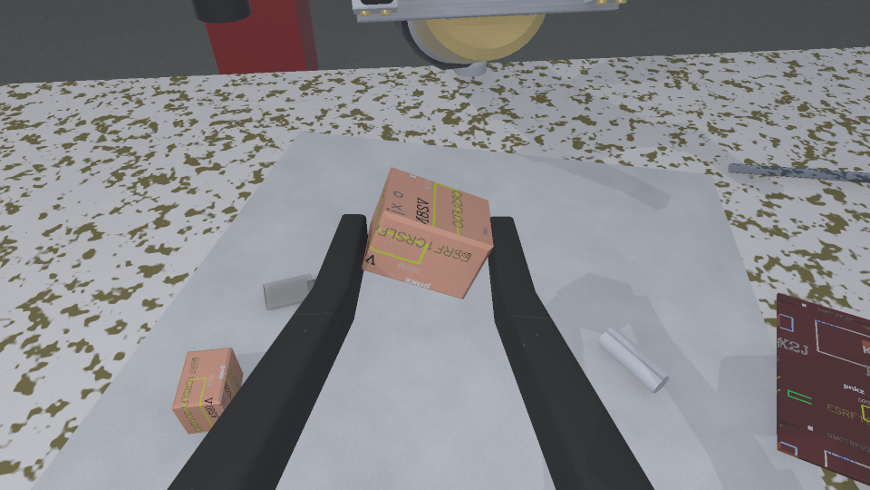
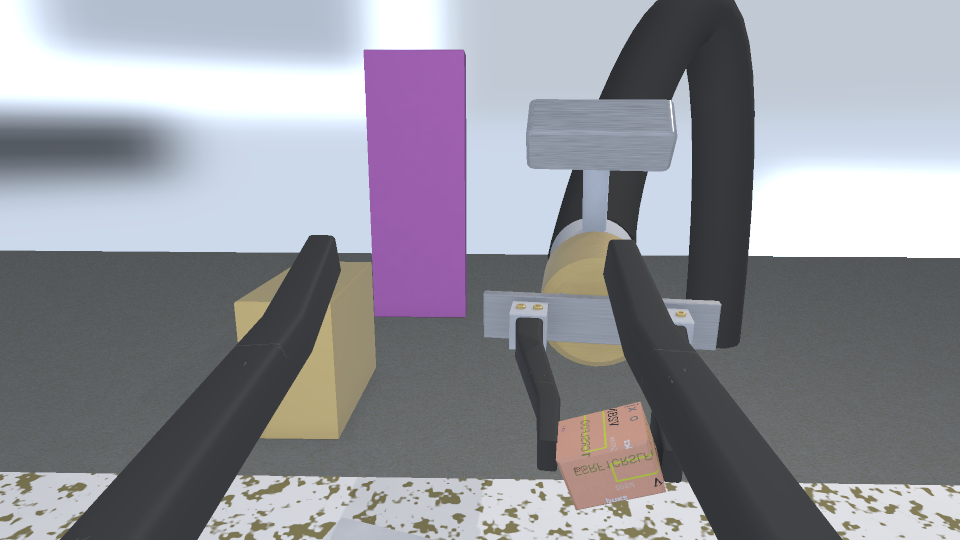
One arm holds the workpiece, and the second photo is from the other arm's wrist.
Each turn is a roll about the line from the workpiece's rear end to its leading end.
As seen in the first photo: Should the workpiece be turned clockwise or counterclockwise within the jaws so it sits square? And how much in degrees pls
Counterclockwise, 21°
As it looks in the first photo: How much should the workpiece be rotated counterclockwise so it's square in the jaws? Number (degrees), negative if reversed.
+21
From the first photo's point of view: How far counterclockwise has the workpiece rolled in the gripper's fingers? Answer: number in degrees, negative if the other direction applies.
-21
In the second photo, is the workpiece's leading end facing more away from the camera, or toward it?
Toward
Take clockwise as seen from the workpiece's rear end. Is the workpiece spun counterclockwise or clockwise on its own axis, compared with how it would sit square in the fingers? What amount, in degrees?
Clockwise, 21°
